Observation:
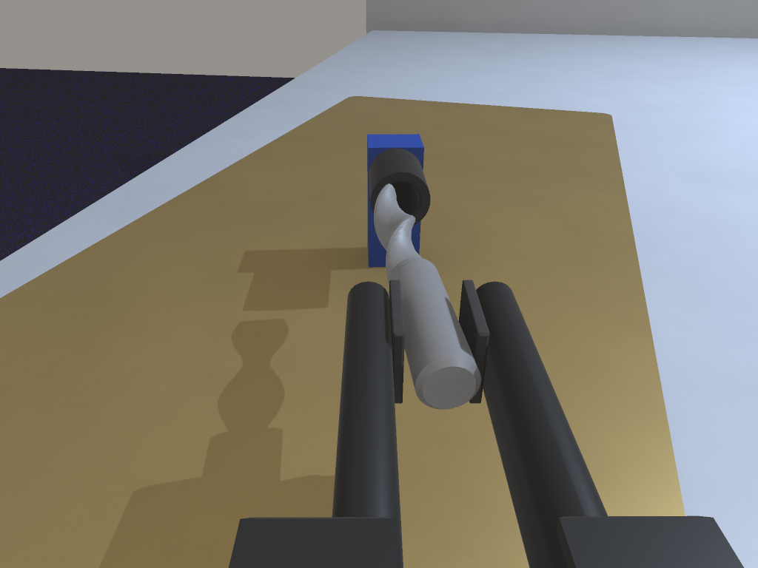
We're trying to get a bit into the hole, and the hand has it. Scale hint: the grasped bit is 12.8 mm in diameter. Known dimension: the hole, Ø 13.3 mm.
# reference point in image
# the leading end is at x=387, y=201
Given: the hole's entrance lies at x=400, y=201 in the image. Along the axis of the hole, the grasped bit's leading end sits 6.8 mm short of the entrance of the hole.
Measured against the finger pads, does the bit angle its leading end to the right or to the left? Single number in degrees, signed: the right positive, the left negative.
-5
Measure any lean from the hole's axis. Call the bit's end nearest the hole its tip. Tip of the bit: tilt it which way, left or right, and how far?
4° to the right
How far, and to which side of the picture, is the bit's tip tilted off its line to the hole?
4° to the left
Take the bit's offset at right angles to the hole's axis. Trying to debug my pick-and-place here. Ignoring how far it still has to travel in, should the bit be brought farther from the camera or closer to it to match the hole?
Farther
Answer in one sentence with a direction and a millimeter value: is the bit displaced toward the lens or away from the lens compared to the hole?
It is displaced 3 mm toward the lens.
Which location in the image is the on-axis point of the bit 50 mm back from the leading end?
x=411, y=271
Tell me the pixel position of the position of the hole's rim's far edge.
x=403, y=218
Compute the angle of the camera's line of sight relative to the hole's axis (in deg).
22 deg
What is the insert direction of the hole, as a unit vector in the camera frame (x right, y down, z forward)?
[-0.03, -0.50, 0.87]
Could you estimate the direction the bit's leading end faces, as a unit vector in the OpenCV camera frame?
[-0.10, -0.49, 0.86]
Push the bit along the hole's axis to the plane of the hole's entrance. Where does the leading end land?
x=386, y=194
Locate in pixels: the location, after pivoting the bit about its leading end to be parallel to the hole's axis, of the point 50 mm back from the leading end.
x=397, y=272
